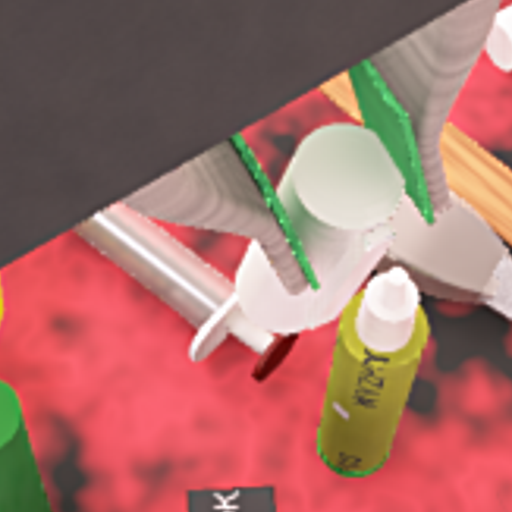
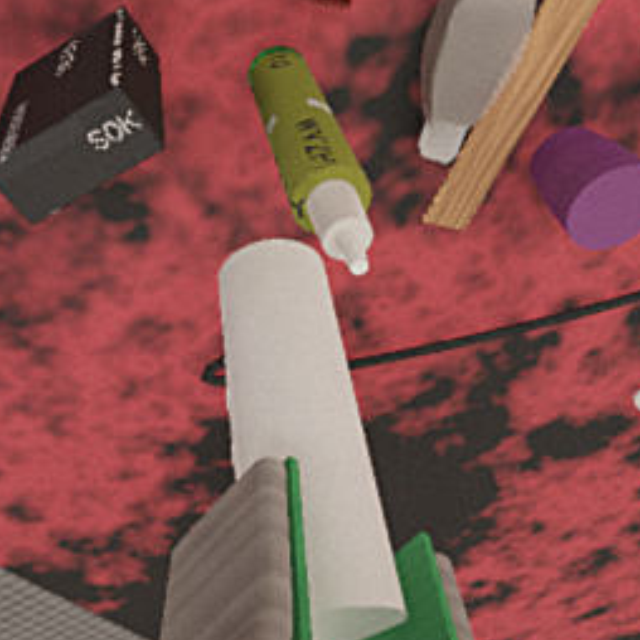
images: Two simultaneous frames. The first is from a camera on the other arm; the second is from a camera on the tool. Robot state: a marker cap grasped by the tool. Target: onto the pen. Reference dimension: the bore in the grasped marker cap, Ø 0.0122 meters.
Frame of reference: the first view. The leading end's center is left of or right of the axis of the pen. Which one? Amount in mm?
19 mm left

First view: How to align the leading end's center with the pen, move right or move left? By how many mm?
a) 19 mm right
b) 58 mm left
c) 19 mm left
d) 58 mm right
a

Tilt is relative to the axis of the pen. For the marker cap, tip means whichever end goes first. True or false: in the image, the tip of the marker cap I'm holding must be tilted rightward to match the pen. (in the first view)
True

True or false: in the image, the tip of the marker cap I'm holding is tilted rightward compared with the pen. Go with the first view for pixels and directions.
False

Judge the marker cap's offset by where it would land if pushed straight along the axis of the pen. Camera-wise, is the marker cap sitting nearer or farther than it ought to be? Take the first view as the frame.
nearer
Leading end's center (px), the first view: [281, 289]
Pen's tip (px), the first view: [397, 276]
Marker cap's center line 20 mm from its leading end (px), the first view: [306, 246]
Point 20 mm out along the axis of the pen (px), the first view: [411, 224]
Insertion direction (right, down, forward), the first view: [-0.04, 0.47, 0.88]
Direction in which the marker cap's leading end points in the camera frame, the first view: [-0.19, 0.37, 0.91]
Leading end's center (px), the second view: [271, 274]
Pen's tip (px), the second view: [359, 267]
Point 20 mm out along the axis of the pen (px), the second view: [392, 343]
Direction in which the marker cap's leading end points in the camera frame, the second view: [-0.12, -0.72, 0.68]
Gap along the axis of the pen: 18 mm
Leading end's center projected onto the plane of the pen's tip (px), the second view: [254, 208]
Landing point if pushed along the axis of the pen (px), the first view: [277, 332]

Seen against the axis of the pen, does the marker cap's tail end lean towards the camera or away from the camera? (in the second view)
Away

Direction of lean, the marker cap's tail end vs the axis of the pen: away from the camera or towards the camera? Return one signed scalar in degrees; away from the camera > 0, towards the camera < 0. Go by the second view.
9
